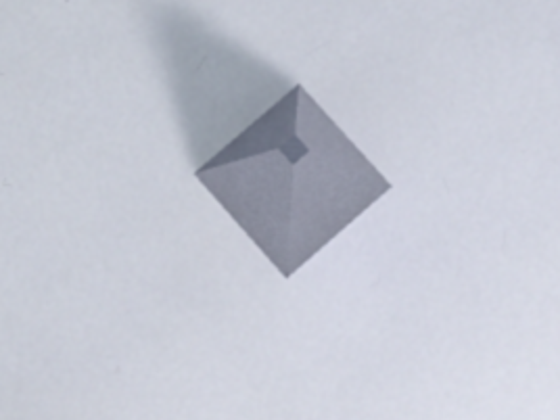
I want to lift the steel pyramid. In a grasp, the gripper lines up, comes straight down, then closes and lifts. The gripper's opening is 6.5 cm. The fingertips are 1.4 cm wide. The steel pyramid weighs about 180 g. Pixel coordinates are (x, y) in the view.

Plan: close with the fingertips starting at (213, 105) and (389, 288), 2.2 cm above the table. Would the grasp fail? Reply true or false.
false
